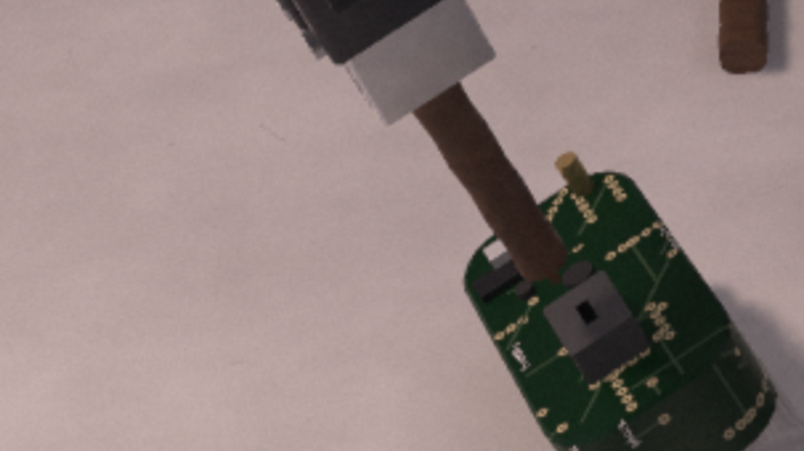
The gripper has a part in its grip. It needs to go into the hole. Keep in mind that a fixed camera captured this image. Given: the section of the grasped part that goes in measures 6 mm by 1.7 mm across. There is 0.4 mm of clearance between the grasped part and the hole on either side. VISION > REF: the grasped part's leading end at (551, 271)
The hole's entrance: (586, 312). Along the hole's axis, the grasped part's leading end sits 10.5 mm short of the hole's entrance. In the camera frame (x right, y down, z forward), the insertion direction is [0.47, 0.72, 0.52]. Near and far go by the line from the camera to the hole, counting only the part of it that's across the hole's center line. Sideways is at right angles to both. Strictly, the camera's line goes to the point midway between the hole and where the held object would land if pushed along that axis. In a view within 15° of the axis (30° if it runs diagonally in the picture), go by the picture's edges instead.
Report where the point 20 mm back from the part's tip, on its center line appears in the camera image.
(509, 208)

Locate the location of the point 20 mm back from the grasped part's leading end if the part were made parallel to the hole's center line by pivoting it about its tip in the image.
(494, 188)

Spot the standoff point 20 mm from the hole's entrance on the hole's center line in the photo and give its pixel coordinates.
(531, 230)

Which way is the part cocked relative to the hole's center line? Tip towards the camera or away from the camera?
away

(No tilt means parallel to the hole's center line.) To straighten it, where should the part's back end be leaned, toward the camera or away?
It should be leaned away from the camera.

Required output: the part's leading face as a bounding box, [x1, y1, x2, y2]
[540, 257, 562, 286]

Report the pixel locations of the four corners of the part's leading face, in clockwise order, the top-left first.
(540, 262), (548, 257), (562, 281), (553, 286)

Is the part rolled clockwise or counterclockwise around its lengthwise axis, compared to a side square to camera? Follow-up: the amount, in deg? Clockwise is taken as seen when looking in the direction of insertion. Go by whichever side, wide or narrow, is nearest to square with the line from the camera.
Can't tell exactly from this view: somewhere between 24° clockwise and 8° counterclockwise. I'd look again from closer, or from another side.

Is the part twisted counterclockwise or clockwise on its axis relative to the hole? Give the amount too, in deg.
Hard to tell from this view: somewhere between 7° clockwise and 25° counterclockwise. A closer look or another angle would help.

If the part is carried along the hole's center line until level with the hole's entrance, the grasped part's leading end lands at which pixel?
(580, 314)

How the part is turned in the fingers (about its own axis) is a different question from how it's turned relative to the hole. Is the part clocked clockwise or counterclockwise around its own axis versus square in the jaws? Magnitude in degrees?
Unclear from this view: somewhere between 10° clockwise and 23° counterclockwise. A closer look or another angle would help.

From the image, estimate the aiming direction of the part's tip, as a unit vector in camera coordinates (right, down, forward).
[0.34, 0.55, 0.76]

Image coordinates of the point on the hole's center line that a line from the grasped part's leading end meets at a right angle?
(557, 270)

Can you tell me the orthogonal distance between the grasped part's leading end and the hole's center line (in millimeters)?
1.3
